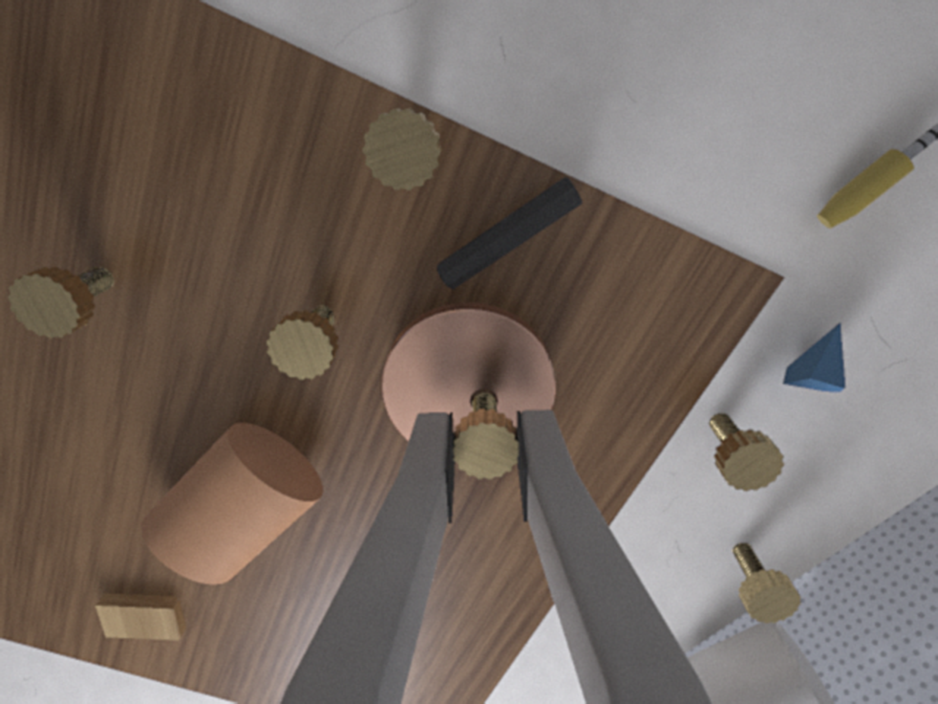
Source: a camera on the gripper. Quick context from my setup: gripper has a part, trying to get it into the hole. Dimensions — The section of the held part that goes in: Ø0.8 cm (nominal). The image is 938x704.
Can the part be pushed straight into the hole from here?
Yes. It's lined up and straight, so guide it straight in.
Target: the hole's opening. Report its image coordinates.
[483, 400]
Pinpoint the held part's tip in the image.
[484, 403]
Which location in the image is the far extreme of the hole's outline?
[484, 413]
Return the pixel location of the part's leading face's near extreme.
[484, 392]
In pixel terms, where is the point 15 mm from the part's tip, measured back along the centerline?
[485, 428]
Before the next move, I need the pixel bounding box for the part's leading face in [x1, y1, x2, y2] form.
[472, 392, 496, 413]
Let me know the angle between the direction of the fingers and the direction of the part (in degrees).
0
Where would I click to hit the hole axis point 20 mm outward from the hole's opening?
[484, 434]
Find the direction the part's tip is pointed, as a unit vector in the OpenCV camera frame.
[0.01, -0.42, 0.91]
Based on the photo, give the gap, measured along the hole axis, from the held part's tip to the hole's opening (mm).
1.1
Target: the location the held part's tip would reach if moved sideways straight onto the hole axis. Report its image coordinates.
[484, 402]
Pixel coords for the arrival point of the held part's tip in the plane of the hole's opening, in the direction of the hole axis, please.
[484, 401]
